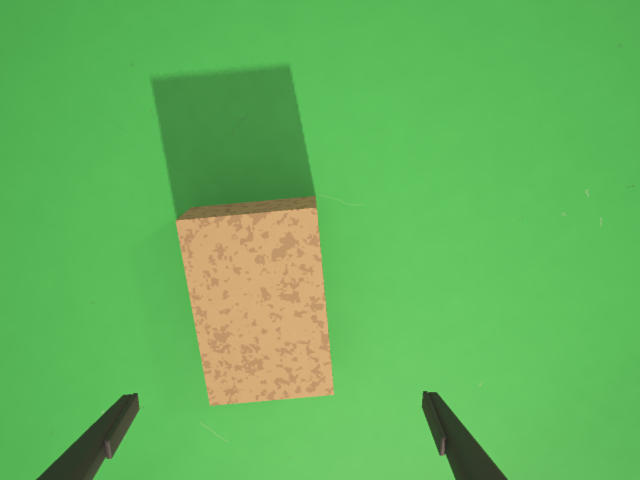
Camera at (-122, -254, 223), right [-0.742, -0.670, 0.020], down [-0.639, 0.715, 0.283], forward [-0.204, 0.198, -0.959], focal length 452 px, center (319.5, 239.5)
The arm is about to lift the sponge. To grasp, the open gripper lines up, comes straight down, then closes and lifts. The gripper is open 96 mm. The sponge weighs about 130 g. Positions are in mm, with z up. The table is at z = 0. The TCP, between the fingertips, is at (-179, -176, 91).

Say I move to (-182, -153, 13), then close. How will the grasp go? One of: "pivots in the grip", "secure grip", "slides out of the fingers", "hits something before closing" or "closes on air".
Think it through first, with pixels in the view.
Open fingertips: (173, 339) and (359, 338)
Their height above the table: 13 mm
Way in: clear.
The fingers overlap it by 14 mm from their tips.
Width at the pads: 62 mm
Once gripped, the pads press on it about 5° from head-on.
Weight: about 130 g
Center of mass: (262, 301), 21 mm horizontally from the middle of where it's gripped
The pads can hold that.
Answer: secure grip
